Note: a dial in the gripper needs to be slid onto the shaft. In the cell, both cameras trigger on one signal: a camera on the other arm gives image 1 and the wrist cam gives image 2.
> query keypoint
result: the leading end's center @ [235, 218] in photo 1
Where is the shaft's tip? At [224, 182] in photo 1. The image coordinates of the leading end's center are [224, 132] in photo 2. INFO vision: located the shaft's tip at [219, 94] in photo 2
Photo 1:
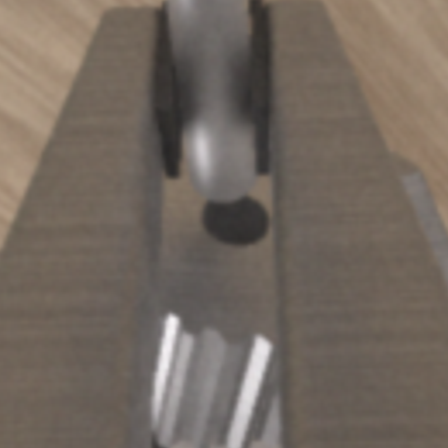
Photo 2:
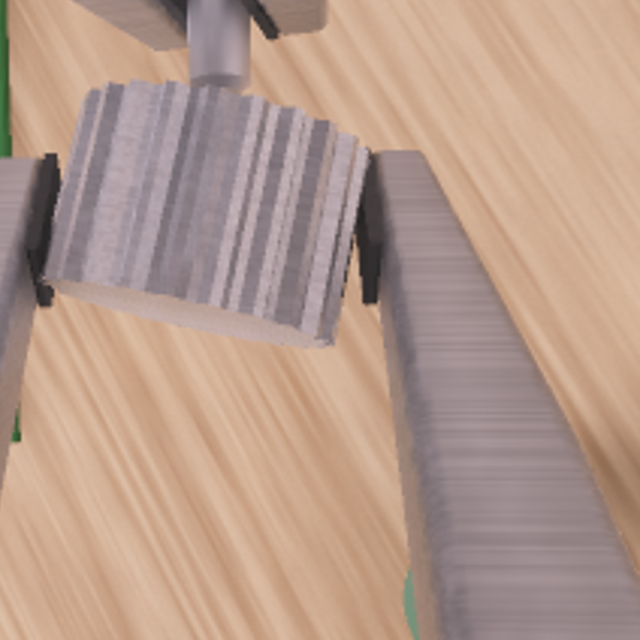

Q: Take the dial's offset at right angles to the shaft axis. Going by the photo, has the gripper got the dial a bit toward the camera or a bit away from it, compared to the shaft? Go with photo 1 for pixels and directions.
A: A bit toward the camera, 1.0 mm.
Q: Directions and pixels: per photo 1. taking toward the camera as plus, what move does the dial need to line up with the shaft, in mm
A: -1.0 mm
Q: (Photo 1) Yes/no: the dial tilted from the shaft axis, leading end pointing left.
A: No
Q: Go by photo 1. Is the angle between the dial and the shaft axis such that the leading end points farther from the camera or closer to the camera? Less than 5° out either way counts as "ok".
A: ok
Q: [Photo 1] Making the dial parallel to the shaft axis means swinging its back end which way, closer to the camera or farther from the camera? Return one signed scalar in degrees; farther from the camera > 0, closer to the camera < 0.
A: 2
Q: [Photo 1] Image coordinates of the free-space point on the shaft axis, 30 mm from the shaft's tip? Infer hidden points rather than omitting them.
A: [241, 351]
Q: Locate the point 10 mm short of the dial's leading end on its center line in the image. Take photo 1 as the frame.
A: [220, 281]
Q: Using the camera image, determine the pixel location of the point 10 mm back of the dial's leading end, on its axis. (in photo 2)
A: [204, 227]
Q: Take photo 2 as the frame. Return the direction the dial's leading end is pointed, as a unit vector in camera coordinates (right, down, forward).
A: [0.22, -0.96, 0.19]
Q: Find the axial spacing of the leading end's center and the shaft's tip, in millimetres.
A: 4.4
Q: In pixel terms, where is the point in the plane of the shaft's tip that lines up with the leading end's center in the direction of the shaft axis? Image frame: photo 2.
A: [224, 90]
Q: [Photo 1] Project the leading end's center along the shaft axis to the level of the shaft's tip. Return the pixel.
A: [233, 189]
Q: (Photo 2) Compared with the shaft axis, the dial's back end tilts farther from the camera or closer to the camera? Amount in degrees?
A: 1° farther
